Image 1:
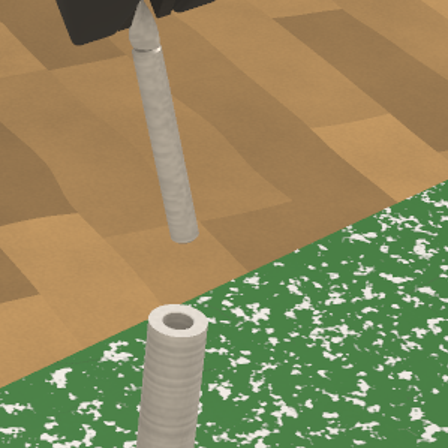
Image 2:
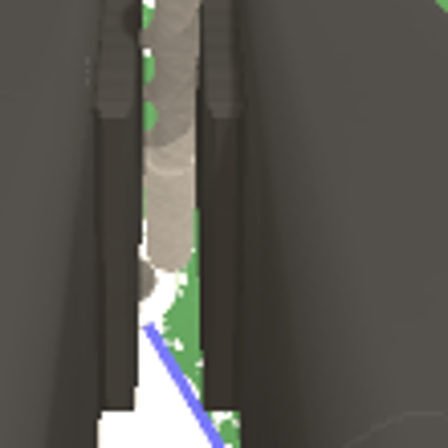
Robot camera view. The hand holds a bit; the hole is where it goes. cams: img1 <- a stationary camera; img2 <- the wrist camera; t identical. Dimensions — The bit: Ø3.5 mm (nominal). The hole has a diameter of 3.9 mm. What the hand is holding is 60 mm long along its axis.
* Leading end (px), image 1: (185, 237)
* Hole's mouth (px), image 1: (178, 320)
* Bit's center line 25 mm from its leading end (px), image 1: (149, 61)
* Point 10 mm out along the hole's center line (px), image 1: (185, 253)
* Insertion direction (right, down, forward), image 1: [-0.05, 0.86, 0.51]
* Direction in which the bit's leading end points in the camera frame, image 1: [0.21, 0.83, 0.52]
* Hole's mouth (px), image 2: (134, 279)
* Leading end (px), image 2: (169, 250)
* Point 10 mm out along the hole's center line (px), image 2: (164, 257)
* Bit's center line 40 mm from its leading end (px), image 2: (169, 80)
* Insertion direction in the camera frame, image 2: [-0.25, 0.38, 0.89]
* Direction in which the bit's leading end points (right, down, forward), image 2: [0.00, 0.44, 0.90]
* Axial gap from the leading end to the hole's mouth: 12.3 mm
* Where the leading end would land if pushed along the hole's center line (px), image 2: (132, 277)
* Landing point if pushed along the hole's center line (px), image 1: (176, 320)
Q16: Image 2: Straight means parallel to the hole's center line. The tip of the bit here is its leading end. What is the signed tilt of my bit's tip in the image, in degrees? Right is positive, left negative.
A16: 15°
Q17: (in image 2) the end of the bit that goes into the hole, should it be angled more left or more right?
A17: left
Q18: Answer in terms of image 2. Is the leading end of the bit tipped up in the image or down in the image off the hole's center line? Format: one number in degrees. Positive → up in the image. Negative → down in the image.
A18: -3
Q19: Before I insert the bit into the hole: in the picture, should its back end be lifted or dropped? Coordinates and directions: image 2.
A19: Dropped
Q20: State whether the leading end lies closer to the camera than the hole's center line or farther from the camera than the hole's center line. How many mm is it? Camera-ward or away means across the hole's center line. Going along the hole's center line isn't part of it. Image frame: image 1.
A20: Farther, 0.1 mm
